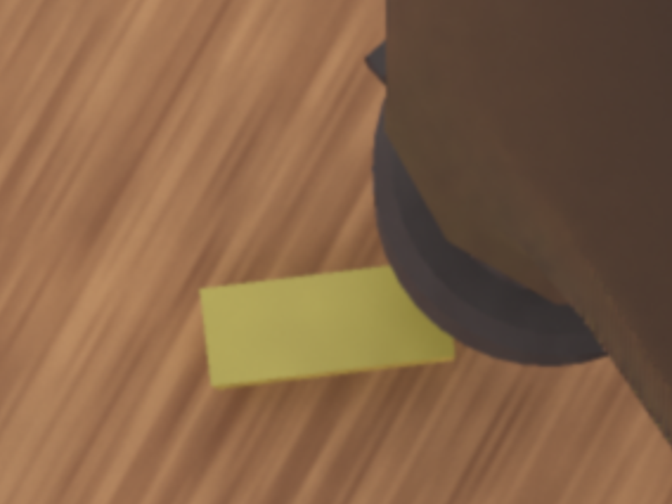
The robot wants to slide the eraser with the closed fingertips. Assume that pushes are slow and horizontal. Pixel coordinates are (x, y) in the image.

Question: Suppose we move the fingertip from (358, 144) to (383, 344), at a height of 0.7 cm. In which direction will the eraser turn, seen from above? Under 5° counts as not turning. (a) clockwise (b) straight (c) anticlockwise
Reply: a
